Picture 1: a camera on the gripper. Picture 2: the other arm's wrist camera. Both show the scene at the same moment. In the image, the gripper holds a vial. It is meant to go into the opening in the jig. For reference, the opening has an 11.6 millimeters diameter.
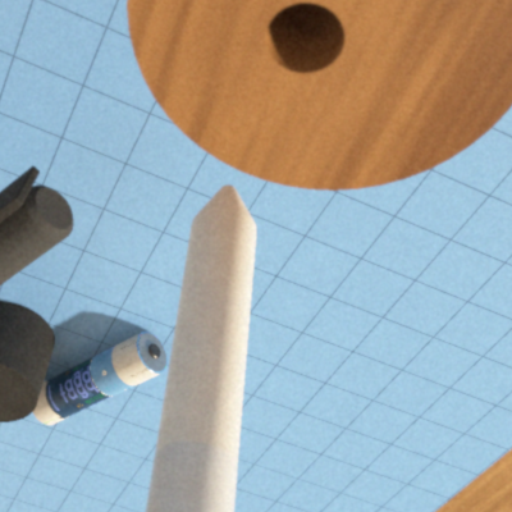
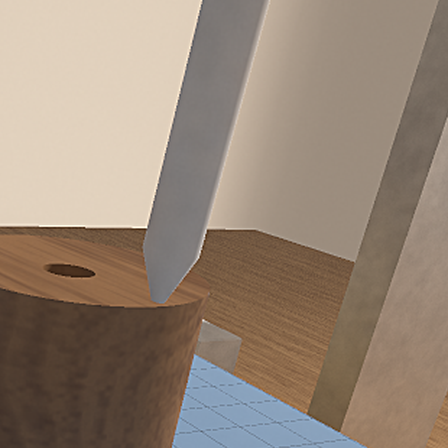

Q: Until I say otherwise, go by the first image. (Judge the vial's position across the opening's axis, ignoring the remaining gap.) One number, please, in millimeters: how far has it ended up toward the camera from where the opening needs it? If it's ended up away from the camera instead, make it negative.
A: -28.0 mm
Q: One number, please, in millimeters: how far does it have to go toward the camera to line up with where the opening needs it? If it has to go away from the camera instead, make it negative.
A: +28.0 mm
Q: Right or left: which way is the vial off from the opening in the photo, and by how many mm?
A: Left, 9.8 mm
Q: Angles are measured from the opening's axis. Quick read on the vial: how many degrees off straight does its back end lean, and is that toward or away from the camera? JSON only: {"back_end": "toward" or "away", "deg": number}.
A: {"back_end": "away", "deg": 2}
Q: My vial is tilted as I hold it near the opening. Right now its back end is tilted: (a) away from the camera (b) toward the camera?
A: a
